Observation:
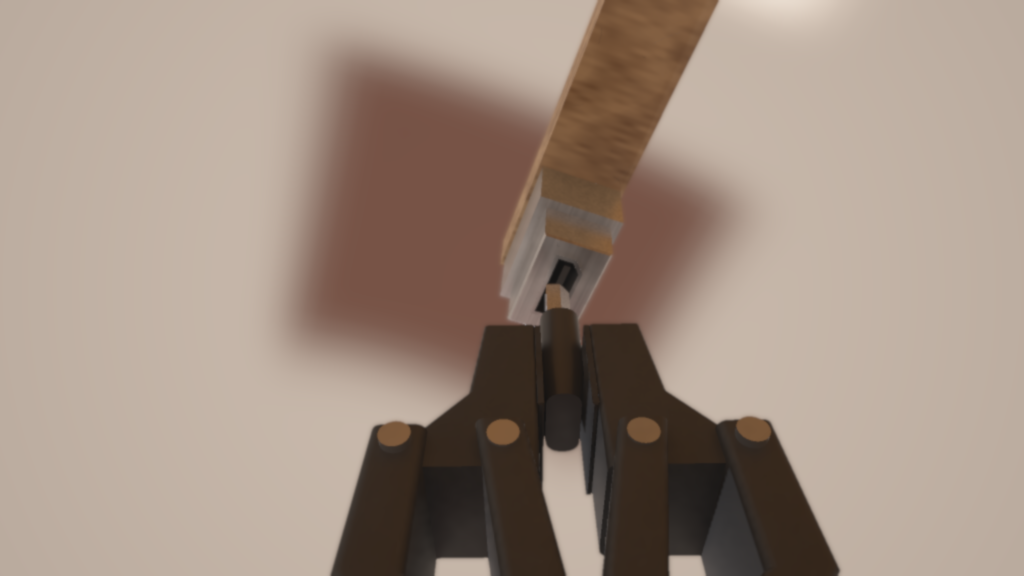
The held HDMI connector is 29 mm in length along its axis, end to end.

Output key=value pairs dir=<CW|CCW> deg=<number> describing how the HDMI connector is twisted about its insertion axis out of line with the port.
dir=CCW deg=19
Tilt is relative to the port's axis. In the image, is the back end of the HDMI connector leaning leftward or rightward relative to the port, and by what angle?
Rightward, 3°
